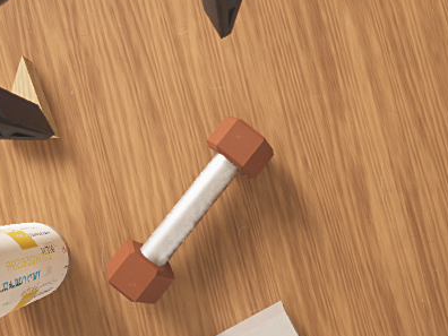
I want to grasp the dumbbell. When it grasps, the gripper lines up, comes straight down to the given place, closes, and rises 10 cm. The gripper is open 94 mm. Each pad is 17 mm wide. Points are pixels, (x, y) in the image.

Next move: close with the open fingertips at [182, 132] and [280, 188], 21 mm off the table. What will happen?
It swings in the fingers, since they grip too far from its center of mass.
